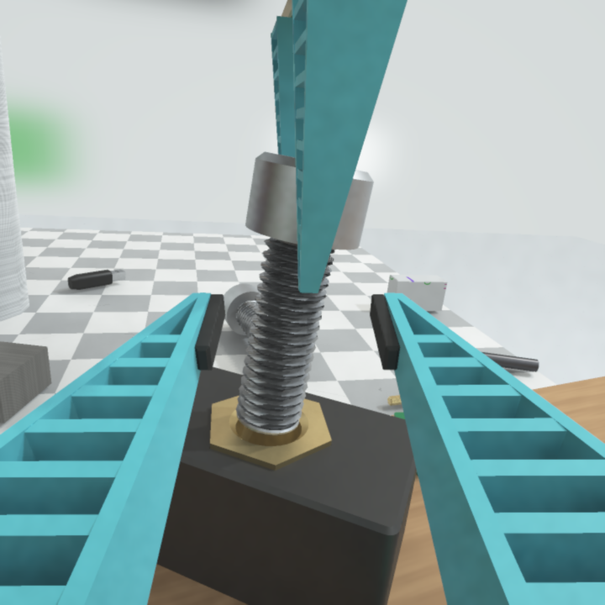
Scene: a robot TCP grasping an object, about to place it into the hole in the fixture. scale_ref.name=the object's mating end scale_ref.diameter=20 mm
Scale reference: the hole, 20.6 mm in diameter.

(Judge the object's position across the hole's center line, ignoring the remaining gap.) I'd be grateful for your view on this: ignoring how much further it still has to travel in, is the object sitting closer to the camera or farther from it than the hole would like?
closer
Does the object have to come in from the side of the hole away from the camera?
No
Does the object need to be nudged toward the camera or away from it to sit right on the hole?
Away from it
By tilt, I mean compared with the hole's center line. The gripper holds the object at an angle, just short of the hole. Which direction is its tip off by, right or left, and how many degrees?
Left, 6 degrees
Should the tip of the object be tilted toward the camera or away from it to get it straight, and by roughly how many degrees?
Away from the camera, 2°
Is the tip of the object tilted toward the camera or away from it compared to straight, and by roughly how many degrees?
Toward the camera, 2°
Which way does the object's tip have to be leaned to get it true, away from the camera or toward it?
Away
